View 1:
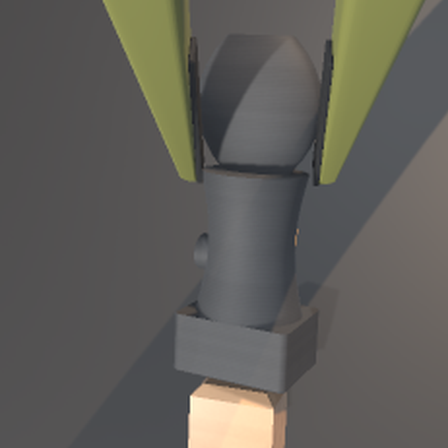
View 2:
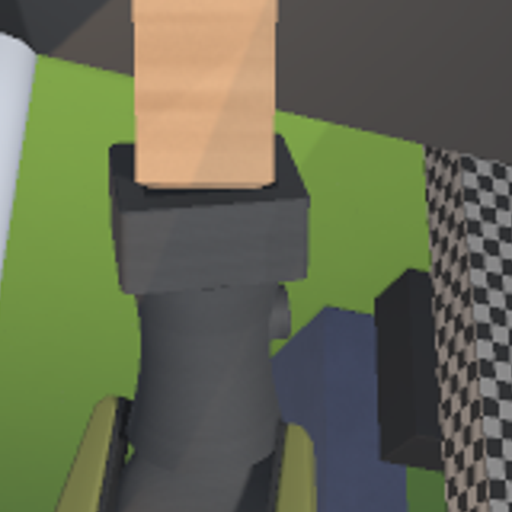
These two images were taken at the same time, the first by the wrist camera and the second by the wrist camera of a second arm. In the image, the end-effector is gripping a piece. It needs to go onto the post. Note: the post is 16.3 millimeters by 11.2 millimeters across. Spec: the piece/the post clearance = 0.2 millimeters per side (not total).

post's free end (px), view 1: [240, 381]
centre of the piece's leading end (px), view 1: [246, 365]
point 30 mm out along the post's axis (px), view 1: [247, 228]
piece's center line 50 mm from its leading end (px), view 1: [257, 114]
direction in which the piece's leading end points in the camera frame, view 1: [-0.04, 0.99, 0.10]
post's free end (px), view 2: [204, 174]
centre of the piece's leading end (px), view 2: [205, 169]
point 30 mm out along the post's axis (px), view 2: [204, 379]
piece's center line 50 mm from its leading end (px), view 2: [205, 493]
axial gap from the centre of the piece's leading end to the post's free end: 1.6 mm
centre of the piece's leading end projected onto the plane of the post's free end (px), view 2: [205, 158]
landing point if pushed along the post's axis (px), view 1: [245, 373]

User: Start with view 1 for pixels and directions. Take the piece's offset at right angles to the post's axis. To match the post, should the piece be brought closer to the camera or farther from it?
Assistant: Closer

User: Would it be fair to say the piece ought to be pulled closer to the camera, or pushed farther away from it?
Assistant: pulled

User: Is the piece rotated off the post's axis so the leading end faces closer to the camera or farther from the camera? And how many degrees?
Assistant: 0°

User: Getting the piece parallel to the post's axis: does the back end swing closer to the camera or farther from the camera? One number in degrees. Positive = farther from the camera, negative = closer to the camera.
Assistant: 0

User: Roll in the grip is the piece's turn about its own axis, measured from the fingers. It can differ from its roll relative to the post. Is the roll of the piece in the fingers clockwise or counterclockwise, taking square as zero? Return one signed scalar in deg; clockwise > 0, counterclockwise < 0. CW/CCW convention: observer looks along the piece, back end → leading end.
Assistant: 24

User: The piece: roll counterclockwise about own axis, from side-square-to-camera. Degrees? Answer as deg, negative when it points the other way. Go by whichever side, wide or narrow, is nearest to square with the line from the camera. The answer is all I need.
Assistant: -24

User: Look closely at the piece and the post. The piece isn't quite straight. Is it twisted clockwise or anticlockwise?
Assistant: clockwise

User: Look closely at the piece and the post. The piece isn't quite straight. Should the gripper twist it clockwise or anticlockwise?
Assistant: anticlockwise
